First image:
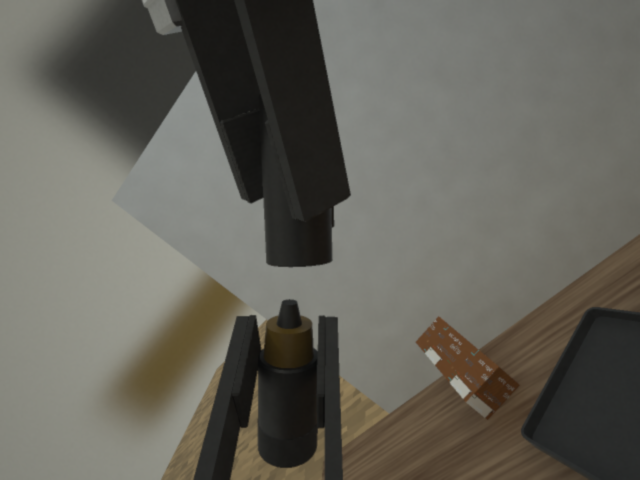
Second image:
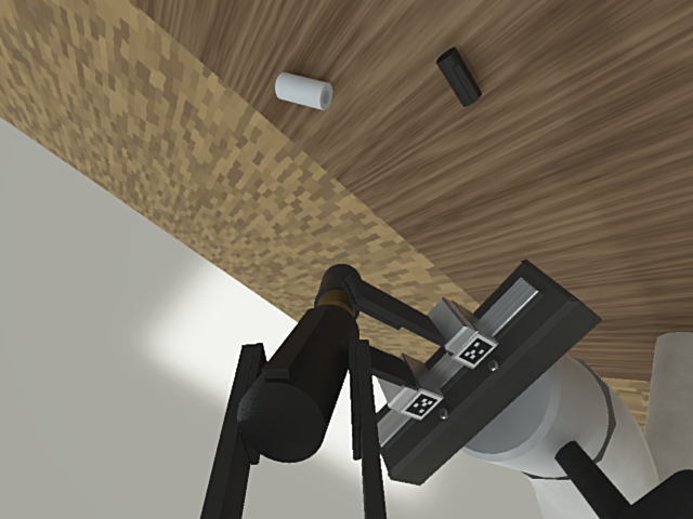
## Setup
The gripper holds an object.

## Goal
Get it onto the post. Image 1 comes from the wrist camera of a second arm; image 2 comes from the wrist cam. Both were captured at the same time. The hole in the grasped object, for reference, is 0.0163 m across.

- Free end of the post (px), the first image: (289, 302)
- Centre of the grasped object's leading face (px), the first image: (299, 262)
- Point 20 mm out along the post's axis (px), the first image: (290, 237)
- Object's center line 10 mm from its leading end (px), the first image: (298, 228)
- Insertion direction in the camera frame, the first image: [-0.03, 0.98, 0.20]
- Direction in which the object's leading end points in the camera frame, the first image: [0.03, 1.00, 0.09]
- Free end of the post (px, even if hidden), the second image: (333, 325)
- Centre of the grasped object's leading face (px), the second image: (330, 331)
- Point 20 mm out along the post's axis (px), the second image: (327, 352)
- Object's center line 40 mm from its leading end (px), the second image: (292, 402)
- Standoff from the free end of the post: 12.1 mm
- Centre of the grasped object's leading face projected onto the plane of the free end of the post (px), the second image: (333, 317)
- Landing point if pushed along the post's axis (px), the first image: (298, 300)

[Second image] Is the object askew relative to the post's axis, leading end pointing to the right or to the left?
Right

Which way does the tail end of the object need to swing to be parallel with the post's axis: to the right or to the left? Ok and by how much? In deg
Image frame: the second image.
Right, 8 degrees

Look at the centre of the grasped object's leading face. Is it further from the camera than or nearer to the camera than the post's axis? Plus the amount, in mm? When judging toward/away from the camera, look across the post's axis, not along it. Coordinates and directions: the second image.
Nearer, 3.3 mm

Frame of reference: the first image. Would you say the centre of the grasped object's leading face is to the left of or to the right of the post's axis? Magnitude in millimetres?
Right, 2.8 mm

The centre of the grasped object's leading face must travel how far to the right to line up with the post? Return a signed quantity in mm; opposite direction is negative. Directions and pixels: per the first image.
-2.8

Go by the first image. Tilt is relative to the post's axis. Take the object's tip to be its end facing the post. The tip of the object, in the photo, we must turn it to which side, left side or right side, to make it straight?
left

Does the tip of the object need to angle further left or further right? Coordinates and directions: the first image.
Further left
